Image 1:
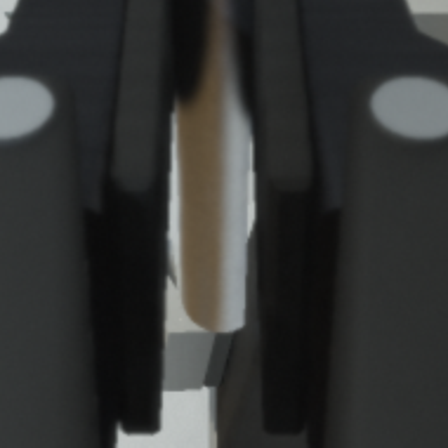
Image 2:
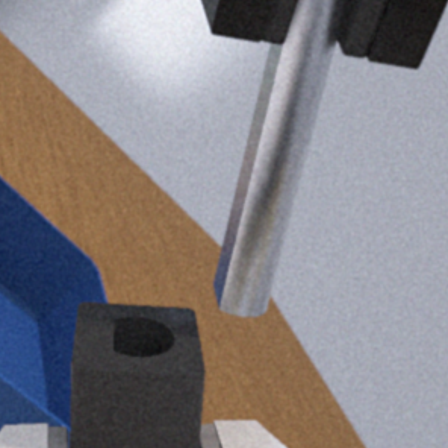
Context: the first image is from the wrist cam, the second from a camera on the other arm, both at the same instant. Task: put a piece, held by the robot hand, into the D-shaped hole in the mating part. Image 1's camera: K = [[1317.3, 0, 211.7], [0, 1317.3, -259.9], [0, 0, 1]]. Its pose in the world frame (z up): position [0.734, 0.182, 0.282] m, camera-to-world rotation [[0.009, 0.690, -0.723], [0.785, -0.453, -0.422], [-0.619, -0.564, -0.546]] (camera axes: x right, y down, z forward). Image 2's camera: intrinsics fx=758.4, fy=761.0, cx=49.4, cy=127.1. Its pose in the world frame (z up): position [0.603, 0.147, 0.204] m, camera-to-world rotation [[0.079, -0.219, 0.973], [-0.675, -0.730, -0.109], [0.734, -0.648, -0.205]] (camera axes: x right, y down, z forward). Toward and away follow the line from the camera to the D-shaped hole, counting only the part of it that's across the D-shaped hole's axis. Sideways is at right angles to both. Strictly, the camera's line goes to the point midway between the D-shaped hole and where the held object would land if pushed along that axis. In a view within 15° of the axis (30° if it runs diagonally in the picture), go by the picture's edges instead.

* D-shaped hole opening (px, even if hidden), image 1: [328, 280]
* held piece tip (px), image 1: [220, 292]
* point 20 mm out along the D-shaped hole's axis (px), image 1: [375, 162]
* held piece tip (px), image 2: [234, 299]
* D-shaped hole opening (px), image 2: [137, 336]
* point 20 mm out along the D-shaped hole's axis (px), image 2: [145, 162]
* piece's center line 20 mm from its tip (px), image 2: [276, 129]
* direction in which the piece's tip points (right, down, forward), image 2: [-0.15, 0.95, 0.28]
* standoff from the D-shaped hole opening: 3.1 mm
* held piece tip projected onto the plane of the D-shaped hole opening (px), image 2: [232, 324]
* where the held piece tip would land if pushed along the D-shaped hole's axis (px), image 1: [215, 309]

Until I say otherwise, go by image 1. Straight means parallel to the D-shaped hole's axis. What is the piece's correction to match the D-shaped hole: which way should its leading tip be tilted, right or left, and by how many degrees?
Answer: Left, 7 degrees

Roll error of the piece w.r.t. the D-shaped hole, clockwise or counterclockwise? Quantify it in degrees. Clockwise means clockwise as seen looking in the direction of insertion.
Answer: 0°

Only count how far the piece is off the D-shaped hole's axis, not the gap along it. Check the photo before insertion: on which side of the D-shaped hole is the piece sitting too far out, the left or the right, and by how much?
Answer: The left, 8.8 mm

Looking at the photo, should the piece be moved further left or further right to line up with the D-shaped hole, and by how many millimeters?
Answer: Further right, 8.8 mm

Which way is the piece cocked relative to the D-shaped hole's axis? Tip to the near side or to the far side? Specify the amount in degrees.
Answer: far side, 4°

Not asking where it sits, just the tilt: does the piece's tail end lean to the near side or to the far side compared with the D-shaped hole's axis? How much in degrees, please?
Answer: near side, 4°

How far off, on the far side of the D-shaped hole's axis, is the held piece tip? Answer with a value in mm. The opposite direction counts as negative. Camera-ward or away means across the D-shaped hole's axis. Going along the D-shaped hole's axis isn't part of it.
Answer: -7.1
